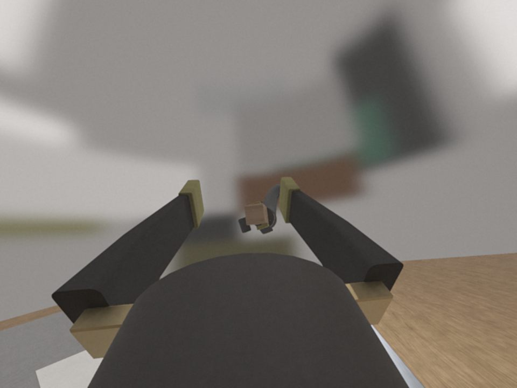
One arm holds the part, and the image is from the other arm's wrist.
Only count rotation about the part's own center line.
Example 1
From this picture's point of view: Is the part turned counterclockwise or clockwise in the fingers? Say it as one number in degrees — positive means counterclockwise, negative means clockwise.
-12
